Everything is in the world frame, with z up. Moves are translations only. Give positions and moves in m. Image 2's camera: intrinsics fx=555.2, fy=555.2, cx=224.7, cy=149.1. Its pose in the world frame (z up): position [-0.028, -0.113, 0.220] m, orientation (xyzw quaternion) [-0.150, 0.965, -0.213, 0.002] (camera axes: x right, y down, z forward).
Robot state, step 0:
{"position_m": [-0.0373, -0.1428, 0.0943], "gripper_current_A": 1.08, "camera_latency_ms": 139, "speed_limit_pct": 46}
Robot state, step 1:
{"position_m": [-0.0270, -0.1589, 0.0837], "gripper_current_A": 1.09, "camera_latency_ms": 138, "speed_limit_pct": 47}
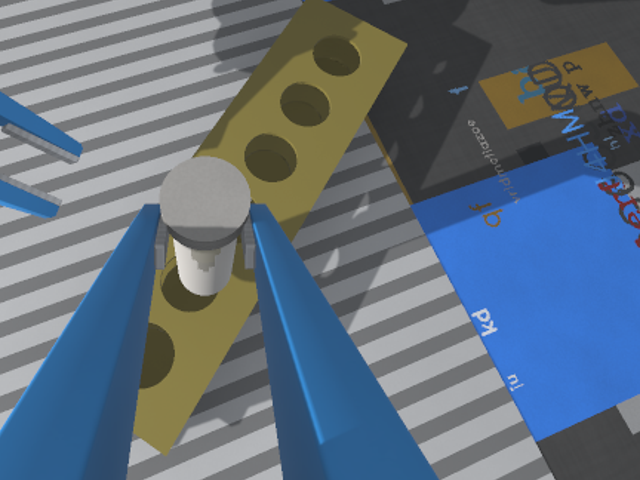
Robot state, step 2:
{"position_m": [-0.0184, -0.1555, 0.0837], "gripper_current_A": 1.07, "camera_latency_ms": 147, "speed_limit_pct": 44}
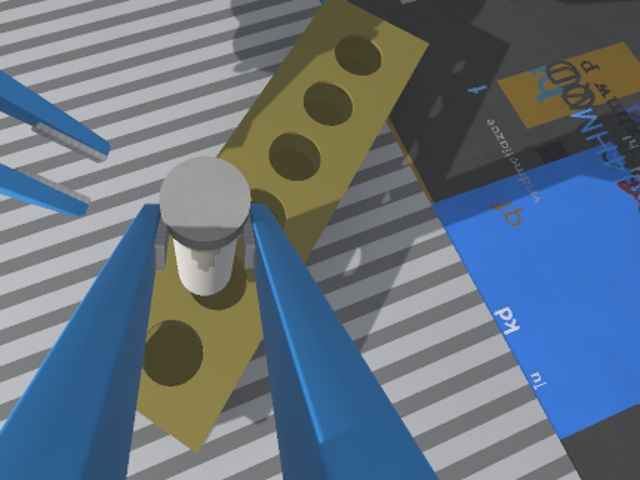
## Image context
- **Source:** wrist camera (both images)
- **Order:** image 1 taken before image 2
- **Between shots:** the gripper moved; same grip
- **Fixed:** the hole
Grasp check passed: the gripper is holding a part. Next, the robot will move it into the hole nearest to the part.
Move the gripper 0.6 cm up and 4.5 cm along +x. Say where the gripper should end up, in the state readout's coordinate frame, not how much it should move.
[0.0266, -0.1555, 0.0897]
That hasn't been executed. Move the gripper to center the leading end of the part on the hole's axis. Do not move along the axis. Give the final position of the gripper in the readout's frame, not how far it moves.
[-0.0232, -0.1554, 0.0837]
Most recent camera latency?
147 ms
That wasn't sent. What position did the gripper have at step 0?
[-0.0373, -0.1428, 0.0943]
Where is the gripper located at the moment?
[-0.0184, -0.1555, 0.0837]
